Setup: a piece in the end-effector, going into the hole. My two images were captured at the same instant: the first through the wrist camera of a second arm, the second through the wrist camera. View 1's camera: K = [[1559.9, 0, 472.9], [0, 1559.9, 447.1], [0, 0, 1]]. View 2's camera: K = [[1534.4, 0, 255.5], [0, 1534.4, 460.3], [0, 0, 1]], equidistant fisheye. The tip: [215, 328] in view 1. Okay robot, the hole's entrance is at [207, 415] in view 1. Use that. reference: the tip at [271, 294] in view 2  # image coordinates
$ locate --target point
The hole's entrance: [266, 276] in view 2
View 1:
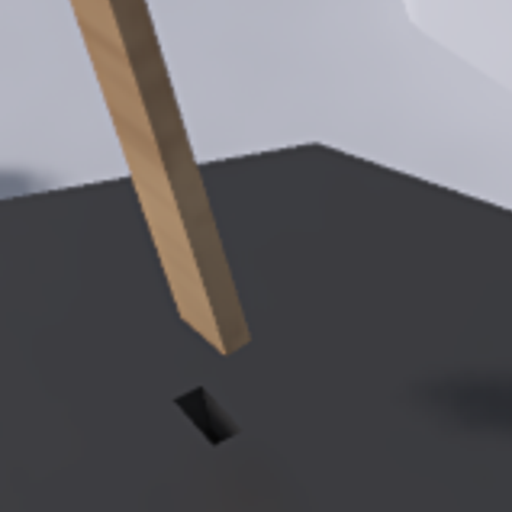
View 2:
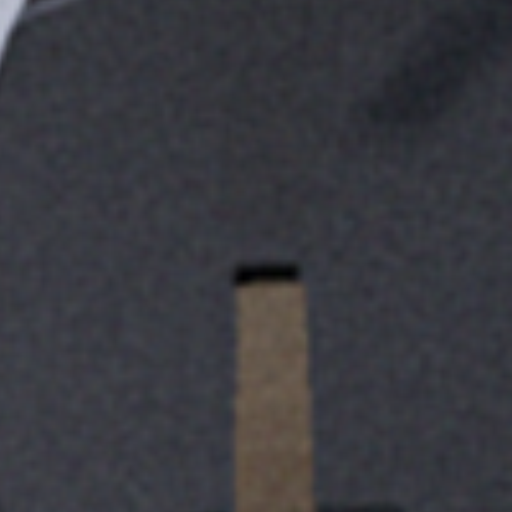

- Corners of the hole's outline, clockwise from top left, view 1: [172, 400], [201, 385], [243, 431], [213, 446]
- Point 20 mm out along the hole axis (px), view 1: [175, 281]
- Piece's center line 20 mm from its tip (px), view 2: [273, 378]
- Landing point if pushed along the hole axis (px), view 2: [270, 257]
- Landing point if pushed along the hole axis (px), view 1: [232, 405]
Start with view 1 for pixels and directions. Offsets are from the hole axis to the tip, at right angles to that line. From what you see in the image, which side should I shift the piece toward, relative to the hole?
The left
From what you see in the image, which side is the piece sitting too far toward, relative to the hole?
The right
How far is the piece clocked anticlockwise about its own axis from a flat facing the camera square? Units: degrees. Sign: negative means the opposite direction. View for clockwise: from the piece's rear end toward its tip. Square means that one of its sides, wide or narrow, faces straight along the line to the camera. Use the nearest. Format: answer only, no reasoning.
22
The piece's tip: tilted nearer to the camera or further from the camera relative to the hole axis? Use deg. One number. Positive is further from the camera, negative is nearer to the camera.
1
